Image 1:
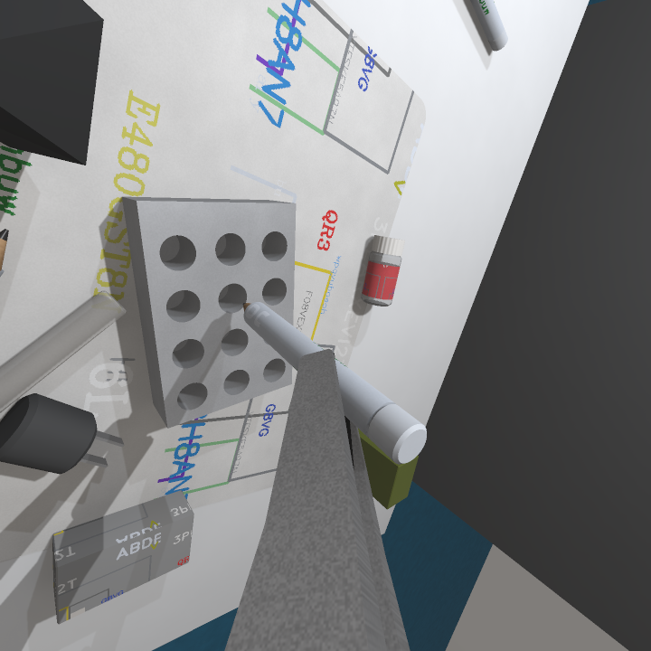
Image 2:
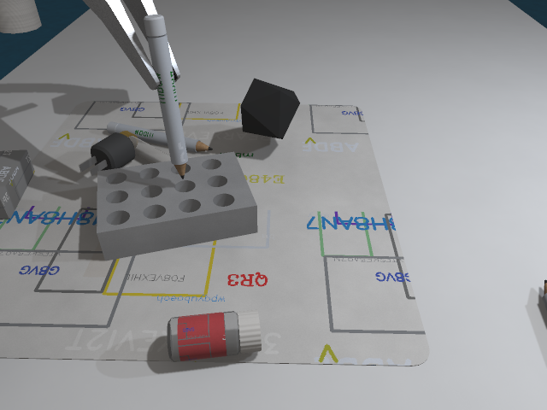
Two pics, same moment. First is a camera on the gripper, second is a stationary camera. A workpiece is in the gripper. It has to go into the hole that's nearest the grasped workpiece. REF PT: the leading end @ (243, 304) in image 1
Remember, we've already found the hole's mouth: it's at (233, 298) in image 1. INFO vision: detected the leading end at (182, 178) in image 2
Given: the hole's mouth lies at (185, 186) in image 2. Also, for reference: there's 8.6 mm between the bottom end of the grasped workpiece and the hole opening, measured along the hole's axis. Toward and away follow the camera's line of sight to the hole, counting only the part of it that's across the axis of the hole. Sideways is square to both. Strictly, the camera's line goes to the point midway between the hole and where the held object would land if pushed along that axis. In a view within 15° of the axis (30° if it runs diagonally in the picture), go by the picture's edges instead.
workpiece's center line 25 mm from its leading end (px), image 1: (264, 321)
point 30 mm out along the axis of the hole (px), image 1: (261, 315)
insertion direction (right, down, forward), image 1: [-0.63, -0.32, 0.70]
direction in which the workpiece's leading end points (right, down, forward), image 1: [-0.55, -0.37, 0.75]
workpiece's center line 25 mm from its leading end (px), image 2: (177, 149)
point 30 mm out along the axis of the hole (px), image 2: (180, 153)
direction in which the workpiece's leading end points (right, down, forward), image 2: [0.04, 0.83, 0.55]
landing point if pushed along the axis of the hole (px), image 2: (184, 187)
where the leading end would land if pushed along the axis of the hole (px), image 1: (236, 299)

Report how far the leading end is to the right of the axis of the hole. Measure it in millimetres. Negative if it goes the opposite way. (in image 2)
-1

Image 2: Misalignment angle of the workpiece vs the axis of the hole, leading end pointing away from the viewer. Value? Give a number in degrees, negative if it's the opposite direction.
-5

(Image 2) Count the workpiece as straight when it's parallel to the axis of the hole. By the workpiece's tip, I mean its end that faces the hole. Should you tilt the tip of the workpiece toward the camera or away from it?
away

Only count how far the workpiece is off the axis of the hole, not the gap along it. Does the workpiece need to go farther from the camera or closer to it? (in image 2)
Farther from the camera, by 2 mm.

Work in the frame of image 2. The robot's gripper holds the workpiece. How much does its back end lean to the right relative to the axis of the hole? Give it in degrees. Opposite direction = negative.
-2

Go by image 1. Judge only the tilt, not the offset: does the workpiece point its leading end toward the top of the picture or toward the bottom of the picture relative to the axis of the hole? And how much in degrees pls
up, 5°

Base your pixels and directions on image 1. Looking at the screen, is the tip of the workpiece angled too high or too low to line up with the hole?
Too high
